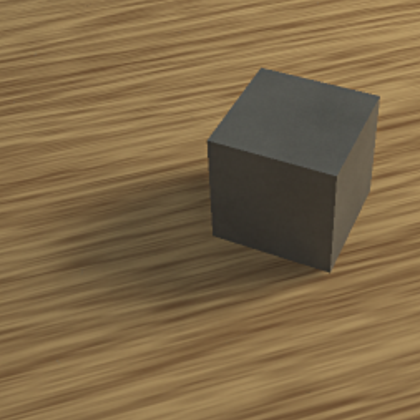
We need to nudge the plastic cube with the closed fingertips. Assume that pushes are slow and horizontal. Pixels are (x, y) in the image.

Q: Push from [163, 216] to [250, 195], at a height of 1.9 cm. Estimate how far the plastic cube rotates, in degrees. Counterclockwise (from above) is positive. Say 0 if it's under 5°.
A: 0
